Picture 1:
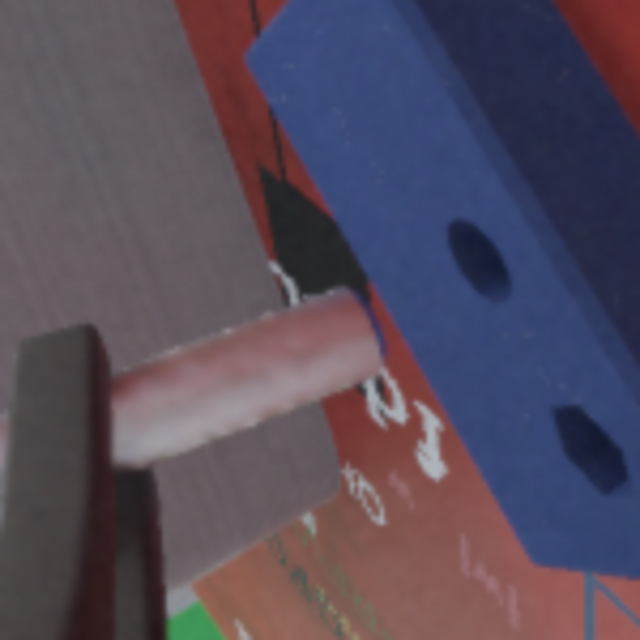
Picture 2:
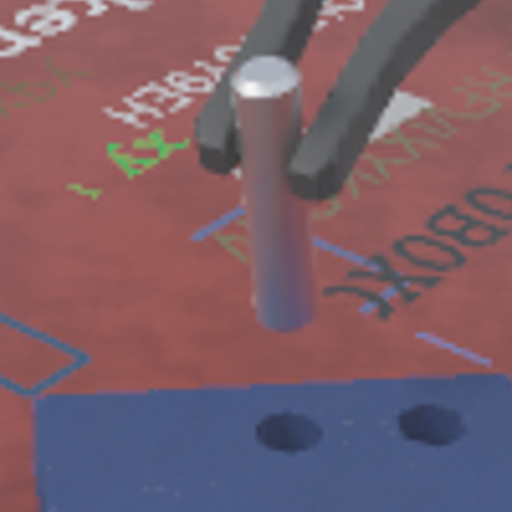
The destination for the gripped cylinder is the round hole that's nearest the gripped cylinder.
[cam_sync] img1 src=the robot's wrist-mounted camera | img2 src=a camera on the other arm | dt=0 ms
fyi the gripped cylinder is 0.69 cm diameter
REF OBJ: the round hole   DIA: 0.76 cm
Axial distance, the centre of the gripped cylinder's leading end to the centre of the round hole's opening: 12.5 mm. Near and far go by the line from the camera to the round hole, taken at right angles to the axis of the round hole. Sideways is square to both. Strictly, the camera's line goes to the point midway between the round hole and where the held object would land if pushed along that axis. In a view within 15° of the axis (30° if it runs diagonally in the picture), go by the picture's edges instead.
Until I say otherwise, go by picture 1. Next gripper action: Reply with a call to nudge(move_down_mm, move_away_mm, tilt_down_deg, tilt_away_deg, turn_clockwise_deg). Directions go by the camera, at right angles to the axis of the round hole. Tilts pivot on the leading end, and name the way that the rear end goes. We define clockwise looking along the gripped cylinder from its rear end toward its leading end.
nudge(-0.3, 4.1, 8, -4, 0)
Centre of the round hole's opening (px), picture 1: (478, 261)
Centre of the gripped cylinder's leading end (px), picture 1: (369, 327)
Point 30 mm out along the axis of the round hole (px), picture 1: (156, 443)
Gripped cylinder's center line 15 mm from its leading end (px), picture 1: (182, 398)
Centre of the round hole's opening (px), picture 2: (288, 432)
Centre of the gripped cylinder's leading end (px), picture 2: (287, 317)
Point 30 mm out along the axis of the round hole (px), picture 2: (302, 195)
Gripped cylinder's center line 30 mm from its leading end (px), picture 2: (266, 84)
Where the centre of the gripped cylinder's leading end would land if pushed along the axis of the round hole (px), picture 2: (282, 411)
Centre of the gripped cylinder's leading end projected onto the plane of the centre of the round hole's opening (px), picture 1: (501, 252)
